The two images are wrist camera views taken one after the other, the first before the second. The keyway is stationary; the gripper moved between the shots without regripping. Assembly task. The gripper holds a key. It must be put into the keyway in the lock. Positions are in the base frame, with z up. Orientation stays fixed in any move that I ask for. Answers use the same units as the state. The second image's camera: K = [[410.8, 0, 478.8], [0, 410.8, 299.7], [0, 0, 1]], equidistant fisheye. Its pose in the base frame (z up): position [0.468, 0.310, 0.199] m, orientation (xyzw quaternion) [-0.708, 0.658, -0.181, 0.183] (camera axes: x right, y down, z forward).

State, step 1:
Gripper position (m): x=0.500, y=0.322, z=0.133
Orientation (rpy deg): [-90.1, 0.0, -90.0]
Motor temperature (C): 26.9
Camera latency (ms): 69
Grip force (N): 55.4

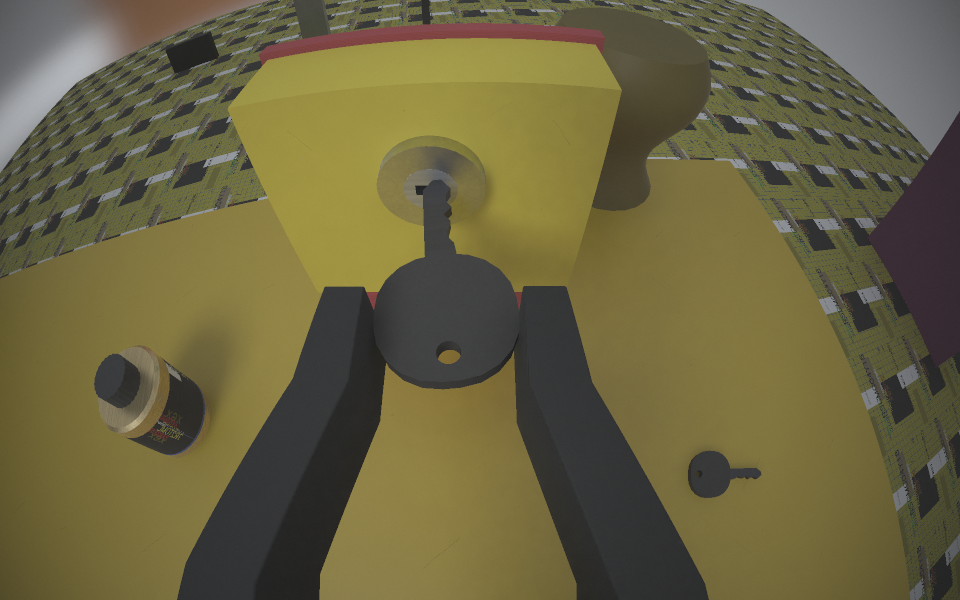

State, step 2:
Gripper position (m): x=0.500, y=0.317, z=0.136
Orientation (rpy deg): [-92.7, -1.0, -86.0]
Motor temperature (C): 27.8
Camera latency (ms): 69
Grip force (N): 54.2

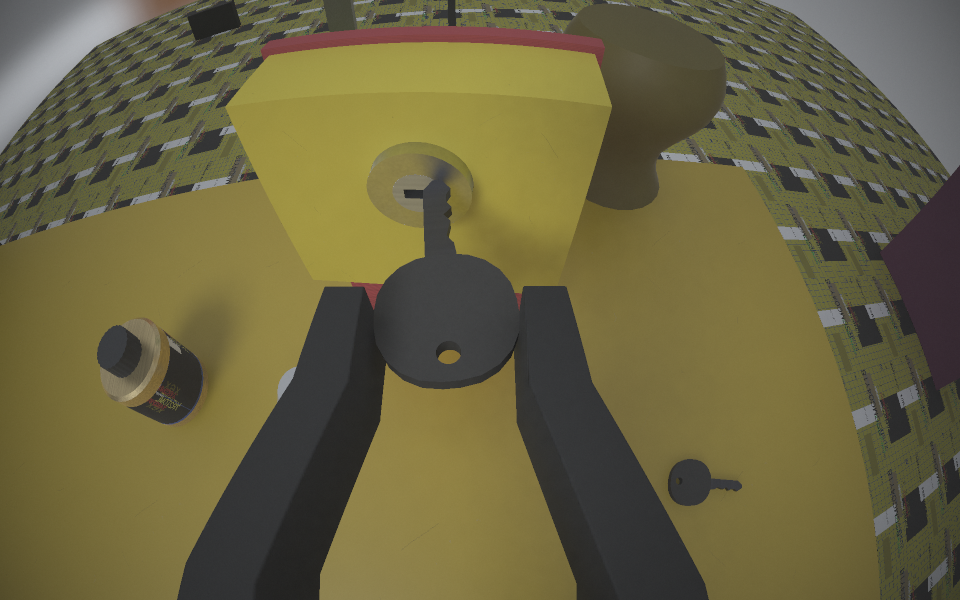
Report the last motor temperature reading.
27.8 C

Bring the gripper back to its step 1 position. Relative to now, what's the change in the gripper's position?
x=0.000, y=0.005, z=-0.003
